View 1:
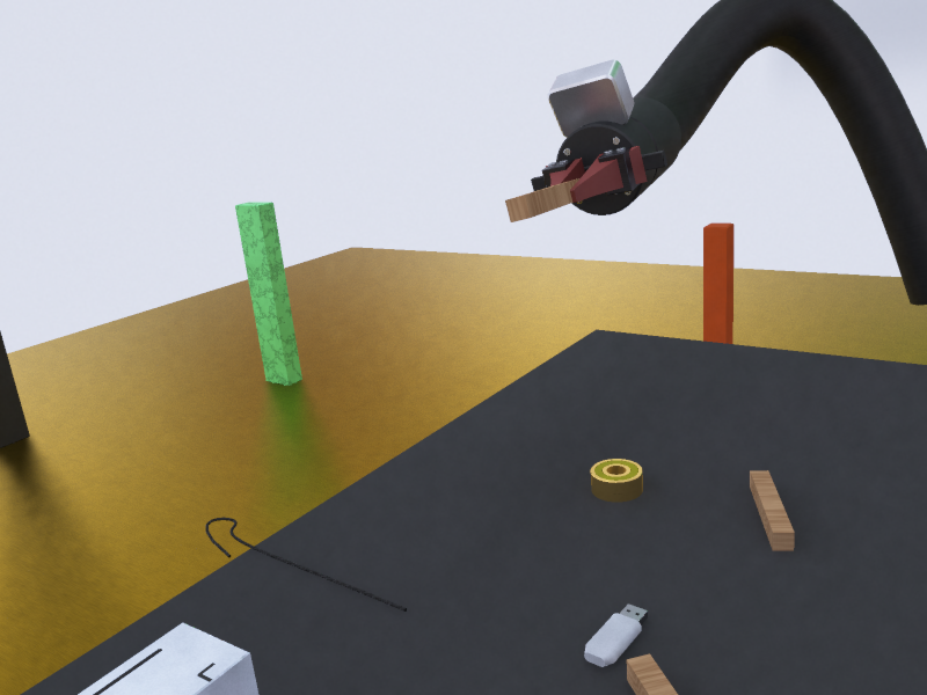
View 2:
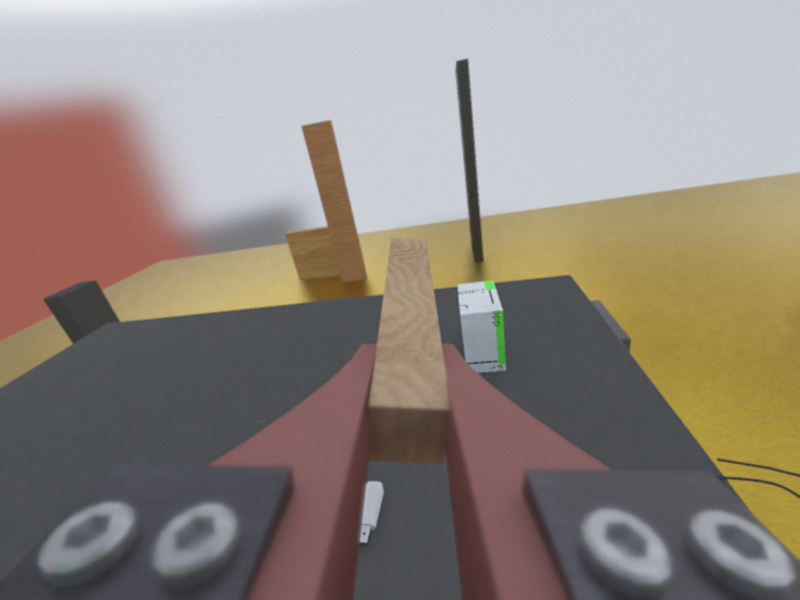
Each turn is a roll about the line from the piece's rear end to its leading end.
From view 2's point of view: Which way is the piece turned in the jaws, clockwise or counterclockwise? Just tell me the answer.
clockwise

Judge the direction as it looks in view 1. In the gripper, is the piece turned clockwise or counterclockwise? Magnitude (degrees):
counterclockwise, 3 degrees
